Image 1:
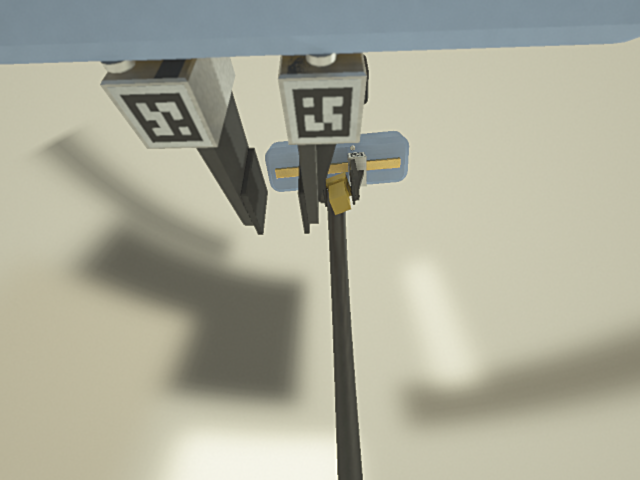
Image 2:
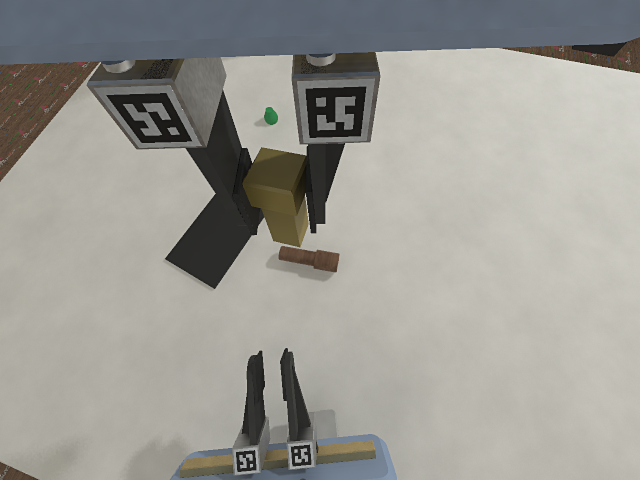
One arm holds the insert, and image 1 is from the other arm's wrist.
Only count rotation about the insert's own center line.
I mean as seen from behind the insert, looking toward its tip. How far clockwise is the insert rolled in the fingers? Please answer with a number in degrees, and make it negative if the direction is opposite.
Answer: +16

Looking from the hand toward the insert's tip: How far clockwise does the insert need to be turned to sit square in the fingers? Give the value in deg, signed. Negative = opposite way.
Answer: -16

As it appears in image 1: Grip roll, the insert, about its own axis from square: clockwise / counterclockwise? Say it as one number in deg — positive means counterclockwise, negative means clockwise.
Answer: +16
